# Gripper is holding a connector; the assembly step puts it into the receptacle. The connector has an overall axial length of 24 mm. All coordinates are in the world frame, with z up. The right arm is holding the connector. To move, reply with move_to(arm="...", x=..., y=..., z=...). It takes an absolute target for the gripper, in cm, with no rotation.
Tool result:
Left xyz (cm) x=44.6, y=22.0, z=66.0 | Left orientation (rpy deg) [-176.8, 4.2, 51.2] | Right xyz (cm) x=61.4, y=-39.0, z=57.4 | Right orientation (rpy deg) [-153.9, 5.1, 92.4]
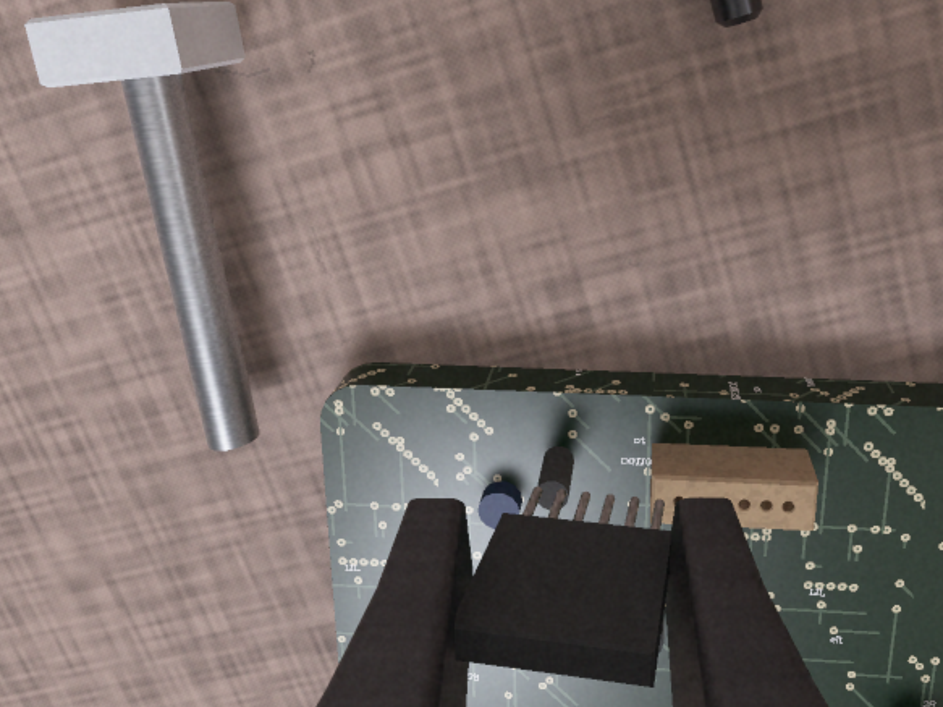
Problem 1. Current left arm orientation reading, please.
[-176.8, 4.2, 51.2]
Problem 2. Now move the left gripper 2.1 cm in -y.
move_to(arm="left", x=44.6, y=19.9, z=66.0)
